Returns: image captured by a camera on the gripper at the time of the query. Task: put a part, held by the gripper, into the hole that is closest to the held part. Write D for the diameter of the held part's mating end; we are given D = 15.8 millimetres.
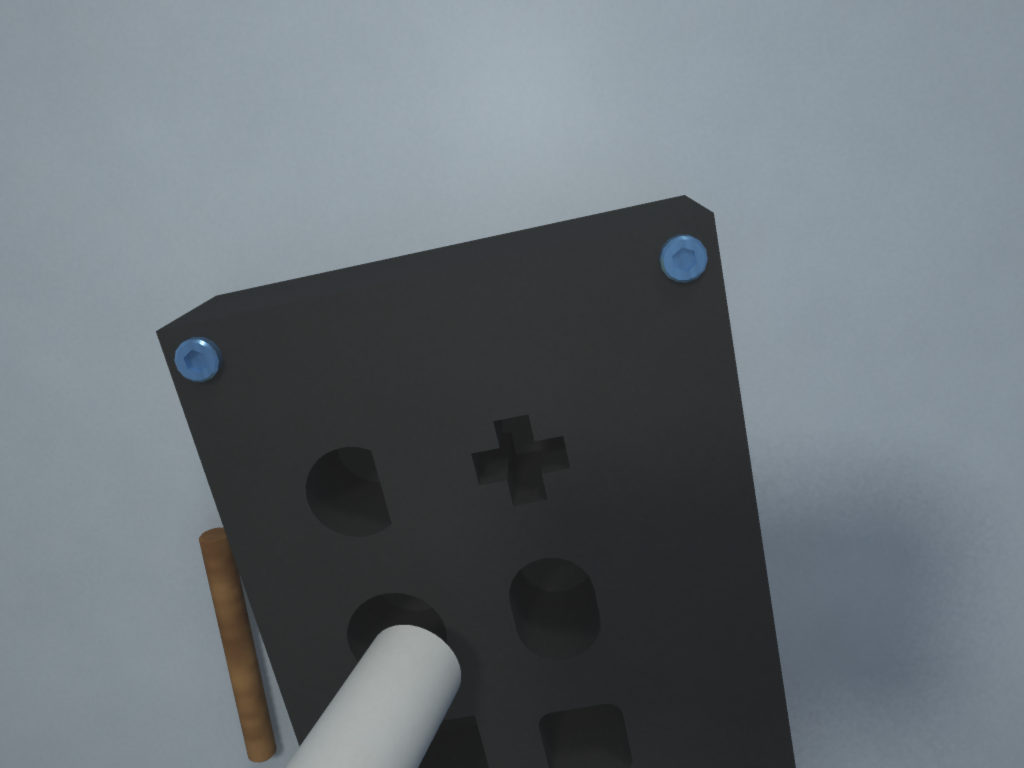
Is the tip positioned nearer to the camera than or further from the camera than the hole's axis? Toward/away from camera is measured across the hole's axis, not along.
Nearer
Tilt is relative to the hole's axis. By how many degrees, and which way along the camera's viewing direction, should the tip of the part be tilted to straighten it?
7° away from the camera
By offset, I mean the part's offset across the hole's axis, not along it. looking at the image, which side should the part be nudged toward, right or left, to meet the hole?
left
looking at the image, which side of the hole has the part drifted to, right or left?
right
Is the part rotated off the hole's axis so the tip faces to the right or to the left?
Right
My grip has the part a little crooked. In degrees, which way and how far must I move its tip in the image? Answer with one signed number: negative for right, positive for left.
14°
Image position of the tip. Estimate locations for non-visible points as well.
[415, 666]
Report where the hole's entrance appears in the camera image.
[397, 637]
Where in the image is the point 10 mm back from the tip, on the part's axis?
[390, 708]
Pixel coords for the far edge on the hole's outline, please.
[387, 678]
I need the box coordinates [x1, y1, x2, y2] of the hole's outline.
[347, 593, 446, 679]
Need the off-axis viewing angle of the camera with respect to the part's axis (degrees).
45
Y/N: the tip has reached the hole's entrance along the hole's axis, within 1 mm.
No
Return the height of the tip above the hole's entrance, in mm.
8.5
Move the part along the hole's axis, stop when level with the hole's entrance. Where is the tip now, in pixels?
[421, 636]
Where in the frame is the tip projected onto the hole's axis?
[389, 667]
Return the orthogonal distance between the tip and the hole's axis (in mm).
4.3
